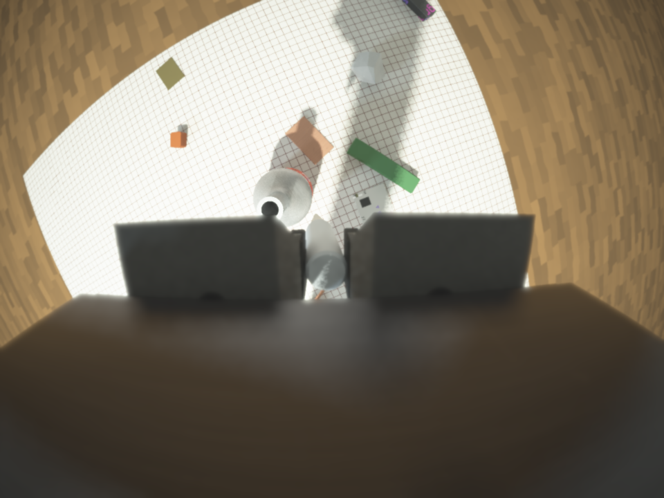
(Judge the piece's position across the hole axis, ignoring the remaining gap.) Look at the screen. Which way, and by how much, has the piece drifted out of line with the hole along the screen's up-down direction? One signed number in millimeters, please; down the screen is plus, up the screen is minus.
-2.4 mm

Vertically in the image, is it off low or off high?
High

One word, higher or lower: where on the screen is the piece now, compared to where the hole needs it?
higher

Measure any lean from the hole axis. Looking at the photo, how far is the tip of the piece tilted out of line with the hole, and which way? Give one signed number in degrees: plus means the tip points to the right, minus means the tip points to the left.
-2°

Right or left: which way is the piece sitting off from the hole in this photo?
right
